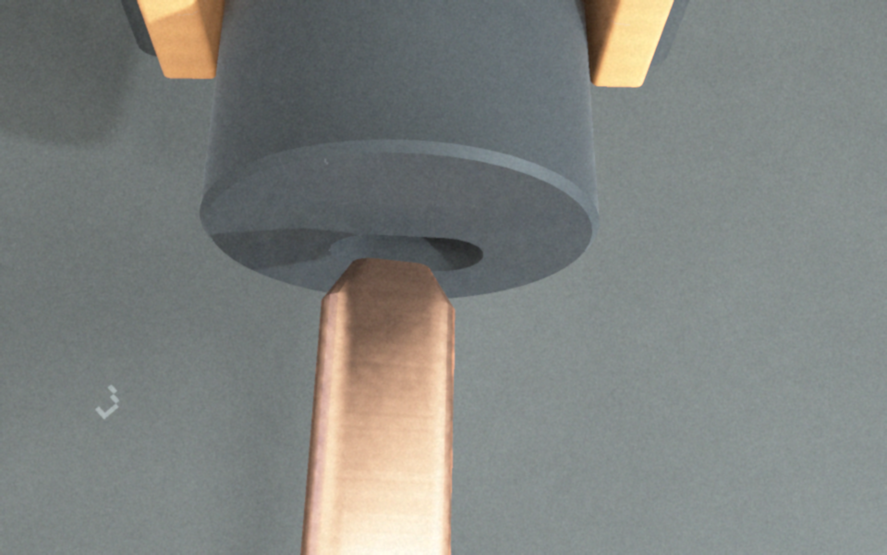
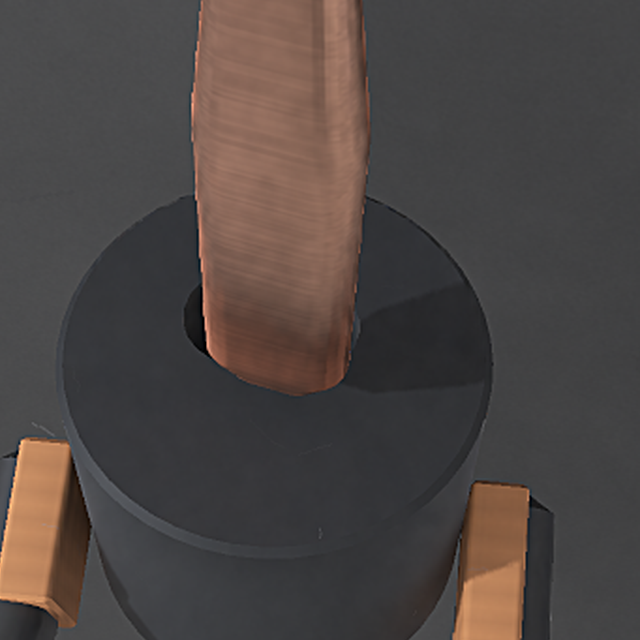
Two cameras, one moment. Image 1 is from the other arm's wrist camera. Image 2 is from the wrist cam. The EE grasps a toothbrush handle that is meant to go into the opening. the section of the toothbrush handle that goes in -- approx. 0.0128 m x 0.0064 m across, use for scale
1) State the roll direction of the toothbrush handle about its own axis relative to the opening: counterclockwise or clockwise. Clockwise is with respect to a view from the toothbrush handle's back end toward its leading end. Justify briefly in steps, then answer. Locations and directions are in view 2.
Across its leading end, its midline runs from (236, 359) to (318, 383)
Matched to the opening, that would run from (234, 364) to (319, 378)
So it's rolled about 8° clockwise
Final answer: clockwise
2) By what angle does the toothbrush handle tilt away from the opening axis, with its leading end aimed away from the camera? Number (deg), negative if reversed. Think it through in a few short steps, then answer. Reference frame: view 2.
If it were straight, the toothbrush handle would be seen about 30° from end-on
It's seen about 29° from end-on
Its back end leans 30 - 29 = 1° toward the camera, so its leading end points away from the camera
Final answer: 1
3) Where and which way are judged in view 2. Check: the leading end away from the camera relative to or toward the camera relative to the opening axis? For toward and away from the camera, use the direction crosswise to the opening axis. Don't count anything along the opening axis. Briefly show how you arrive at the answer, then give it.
View 2: leading end at (277, 371), opening at (271, 321)
View 1: leading end at (390, 267), opening at (407, 254)
Let g be the gap along the axis, d the offset away from view 2's camera, and s the offset to the right in view 2
s ≈ 0.4 mm
In view 2 it looks -4.5 mm out along the axis: 0.52 g + 0.85 d = -4.5
In view 1 it looks 1.3 mm out along the axis: 0.93 g + 0.35 d + 0.05 s = 1.3
Solving: g = 4.4 mm, d = -8.0 mm
Final answer: toward
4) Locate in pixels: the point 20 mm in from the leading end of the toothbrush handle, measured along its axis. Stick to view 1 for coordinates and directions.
(380, 479)
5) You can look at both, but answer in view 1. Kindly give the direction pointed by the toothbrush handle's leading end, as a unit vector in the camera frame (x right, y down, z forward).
[0.03, -0.94, 0.35]
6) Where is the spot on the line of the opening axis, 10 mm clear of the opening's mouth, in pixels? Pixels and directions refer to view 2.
(269, 262)
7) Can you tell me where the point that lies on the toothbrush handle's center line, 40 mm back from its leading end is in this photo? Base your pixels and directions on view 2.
(281, 83)
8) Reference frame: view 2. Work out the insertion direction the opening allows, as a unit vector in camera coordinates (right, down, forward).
[0.01, 0.53, 0.85]
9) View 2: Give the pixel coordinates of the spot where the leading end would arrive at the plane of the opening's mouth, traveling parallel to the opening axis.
(277, 394)
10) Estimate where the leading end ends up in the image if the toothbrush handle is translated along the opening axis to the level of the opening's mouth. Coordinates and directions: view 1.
(392, 225)
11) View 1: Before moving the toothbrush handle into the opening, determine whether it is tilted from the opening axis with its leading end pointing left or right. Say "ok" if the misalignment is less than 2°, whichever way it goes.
ok
